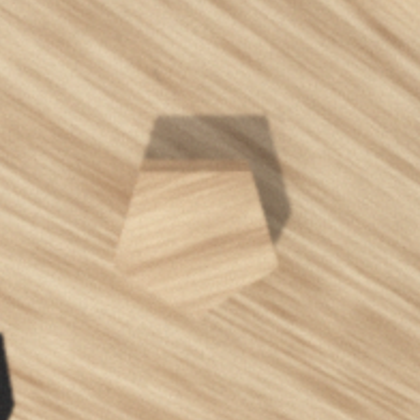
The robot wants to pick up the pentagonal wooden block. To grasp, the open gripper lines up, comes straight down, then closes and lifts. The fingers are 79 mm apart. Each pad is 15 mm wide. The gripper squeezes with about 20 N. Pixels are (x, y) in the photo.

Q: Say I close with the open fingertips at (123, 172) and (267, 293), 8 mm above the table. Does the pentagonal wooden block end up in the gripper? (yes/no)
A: yes
